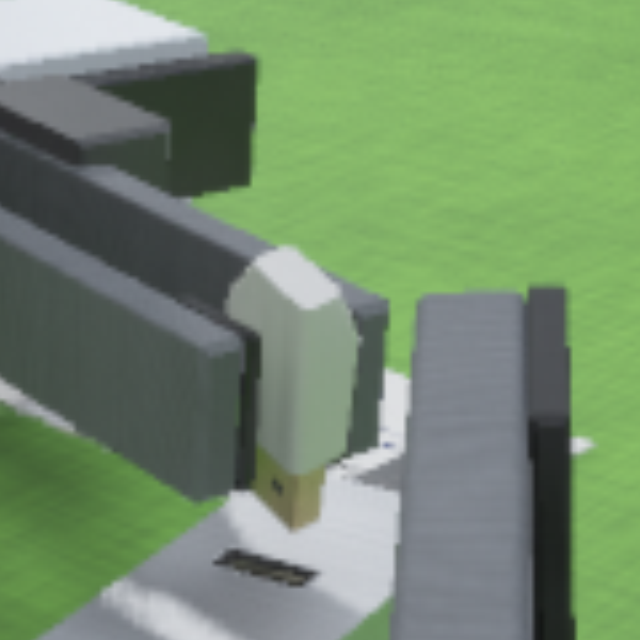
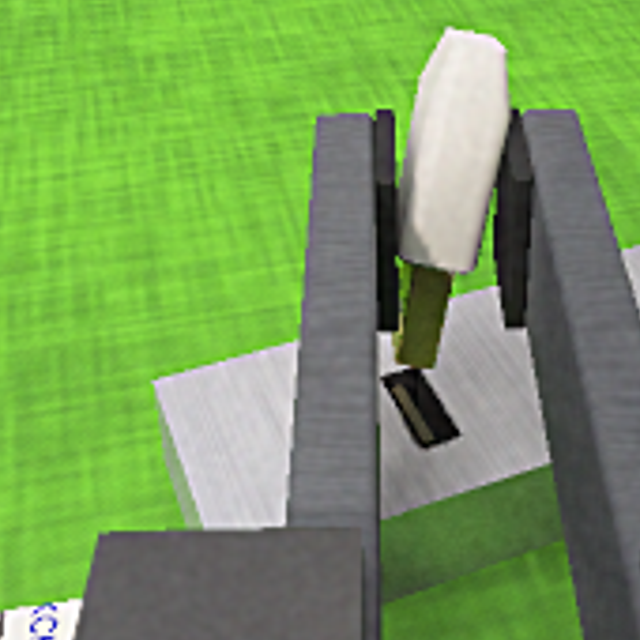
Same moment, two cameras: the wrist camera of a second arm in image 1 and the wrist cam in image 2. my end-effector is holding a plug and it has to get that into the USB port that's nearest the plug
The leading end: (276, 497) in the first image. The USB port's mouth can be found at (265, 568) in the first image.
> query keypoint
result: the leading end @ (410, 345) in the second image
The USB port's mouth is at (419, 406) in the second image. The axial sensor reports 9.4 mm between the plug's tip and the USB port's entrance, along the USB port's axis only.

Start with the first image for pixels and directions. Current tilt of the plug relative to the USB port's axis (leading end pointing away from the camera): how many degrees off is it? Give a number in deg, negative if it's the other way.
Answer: 21
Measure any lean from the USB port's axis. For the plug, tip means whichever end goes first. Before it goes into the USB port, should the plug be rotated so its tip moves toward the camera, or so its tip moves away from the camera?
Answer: It should be rotated so its tip moves toward the camera.
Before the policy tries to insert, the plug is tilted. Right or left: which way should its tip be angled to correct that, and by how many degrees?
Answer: Right, 3 degrees
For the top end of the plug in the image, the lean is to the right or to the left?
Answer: right
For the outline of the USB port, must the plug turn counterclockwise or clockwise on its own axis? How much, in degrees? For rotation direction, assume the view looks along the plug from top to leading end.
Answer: Counterclockwise, 22 degrees
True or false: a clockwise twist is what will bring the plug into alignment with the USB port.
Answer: False
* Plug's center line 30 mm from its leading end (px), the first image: (293, 315)
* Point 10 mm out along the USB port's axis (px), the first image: (267, 494)
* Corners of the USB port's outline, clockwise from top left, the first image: (210, 563), (232, 547), (321, 572), (300, 589)
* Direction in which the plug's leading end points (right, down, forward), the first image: [-0.15, 0.72, 0.67]
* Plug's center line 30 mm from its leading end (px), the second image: (464, 91)
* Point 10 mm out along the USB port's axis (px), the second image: (420, 342)
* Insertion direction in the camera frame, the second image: [0.01, 0.84, 0.54]
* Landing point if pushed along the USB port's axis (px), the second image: (409, 404)
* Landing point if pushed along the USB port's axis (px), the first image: (274, 566)
